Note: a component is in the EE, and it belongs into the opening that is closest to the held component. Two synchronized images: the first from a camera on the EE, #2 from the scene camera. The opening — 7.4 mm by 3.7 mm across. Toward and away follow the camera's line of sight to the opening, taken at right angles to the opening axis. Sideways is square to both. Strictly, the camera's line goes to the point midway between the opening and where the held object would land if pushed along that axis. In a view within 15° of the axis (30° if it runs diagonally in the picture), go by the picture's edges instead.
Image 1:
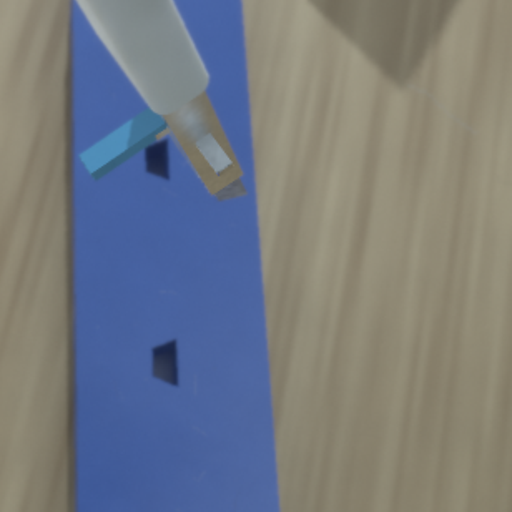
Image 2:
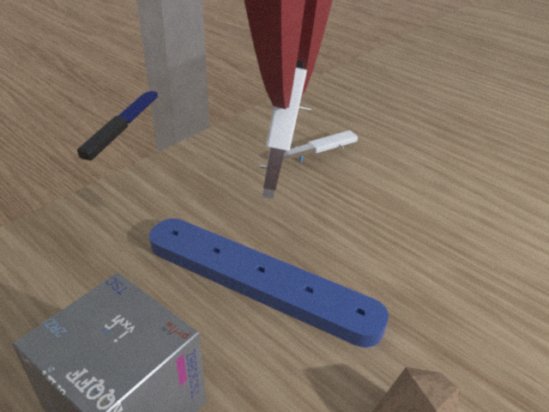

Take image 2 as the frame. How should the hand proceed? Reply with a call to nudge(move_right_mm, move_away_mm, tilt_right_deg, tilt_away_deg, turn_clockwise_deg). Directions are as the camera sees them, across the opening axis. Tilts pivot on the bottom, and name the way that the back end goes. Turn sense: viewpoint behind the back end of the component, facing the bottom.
nudge(-3.3, 1.8, -10, -18, 29)
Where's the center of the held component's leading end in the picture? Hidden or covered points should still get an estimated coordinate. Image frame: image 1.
[221, 181]
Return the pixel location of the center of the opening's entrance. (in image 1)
[165, 362]
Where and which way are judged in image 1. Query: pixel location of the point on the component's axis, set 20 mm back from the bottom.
[176, 100]
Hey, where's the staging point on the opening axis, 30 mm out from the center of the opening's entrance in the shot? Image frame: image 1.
[189, 299]
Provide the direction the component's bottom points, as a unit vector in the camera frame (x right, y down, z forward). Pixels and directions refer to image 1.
[0.35, 0.38, 0.85]
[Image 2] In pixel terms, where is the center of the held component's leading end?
[267, 197]
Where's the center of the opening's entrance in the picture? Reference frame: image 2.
[260, 268]
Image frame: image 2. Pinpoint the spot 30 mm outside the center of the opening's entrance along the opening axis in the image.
[260, 234]
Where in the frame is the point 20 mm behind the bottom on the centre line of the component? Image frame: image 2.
[274, 164]
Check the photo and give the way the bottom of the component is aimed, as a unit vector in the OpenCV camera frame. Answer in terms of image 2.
[-0.20, 0.92, 0.35]
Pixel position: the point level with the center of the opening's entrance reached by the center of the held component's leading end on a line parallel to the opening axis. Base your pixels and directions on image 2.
[265, 271]
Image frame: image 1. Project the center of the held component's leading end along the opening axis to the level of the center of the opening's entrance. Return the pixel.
[164, 339]
